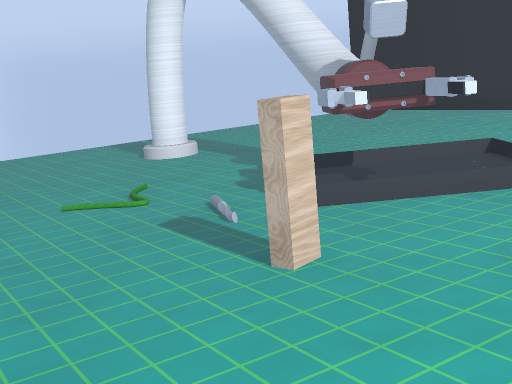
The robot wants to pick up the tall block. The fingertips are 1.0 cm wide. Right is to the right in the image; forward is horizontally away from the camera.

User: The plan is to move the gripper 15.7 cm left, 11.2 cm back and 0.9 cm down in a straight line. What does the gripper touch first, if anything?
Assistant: The tall block
